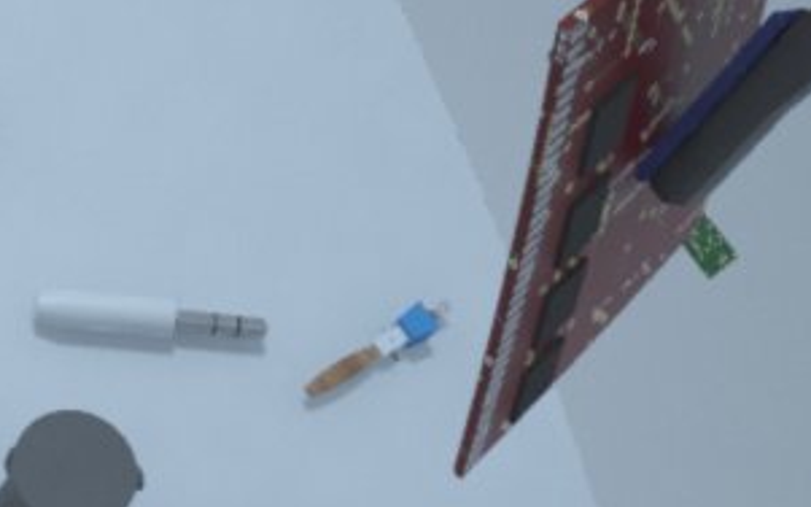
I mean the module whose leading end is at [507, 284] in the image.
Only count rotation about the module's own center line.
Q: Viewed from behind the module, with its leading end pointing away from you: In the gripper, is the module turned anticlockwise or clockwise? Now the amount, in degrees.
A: 18° clockwise

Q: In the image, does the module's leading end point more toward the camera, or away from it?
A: toward

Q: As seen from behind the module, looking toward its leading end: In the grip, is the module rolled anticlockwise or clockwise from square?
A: clockwise
